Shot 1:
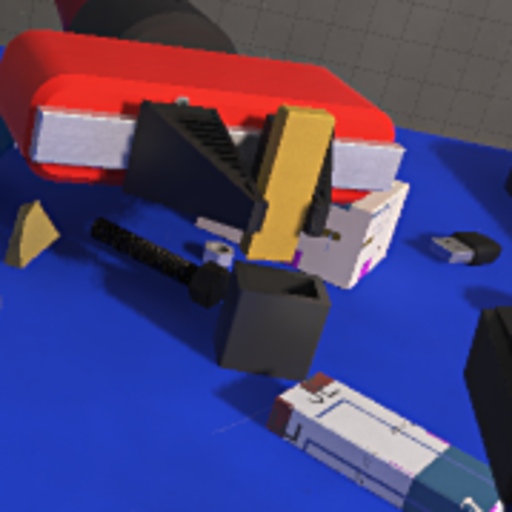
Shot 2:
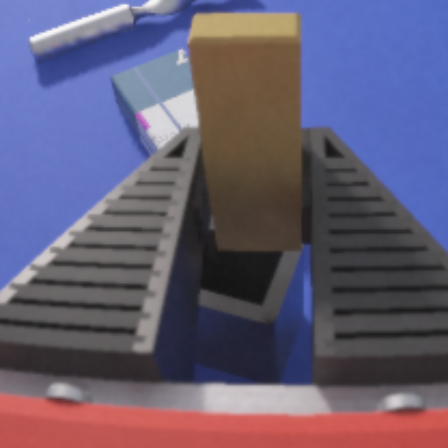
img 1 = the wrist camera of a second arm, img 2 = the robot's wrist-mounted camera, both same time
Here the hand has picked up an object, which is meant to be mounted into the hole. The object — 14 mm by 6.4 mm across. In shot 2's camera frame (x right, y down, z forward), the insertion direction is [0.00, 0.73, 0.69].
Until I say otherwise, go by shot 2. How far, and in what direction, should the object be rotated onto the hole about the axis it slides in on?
17 degrees clockwise
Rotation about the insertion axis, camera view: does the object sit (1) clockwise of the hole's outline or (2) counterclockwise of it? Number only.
2
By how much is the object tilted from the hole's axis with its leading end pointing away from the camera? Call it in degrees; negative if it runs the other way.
0
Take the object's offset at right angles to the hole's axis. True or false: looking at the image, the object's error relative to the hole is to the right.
True
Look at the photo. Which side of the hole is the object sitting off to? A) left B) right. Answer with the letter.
B
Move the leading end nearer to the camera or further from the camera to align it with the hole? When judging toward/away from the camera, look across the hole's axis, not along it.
further
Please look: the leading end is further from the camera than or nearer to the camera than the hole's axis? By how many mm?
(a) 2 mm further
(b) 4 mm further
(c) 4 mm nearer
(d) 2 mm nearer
d
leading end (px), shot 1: (264, 256)
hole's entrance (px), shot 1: (281, 282)
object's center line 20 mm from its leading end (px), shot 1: (283, 191)
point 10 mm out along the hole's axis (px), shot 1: (291, 251)
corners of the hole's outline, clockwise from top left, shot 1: (244, 265), (313, 278), (320, 299), (249, 286)
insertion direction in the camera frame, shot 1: [-0.21, 0.86, 0.46]
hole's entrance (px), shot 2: (220, 262)
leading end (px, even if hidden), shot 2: (260, 237)
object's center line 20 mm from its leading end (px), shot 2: (254, 155)
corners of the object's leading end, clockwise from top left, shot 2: (224, 225), (297, 226), (297, 250), (222, 249)
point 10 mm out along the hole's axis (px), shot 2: (214, 227)
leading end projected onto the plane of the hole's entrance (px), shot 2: (262, 264)
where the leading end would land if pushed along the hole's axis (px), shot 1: (257, 280)
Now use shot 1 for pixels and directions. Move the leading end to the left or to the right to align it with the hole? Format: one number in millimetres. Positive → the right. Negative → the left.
7
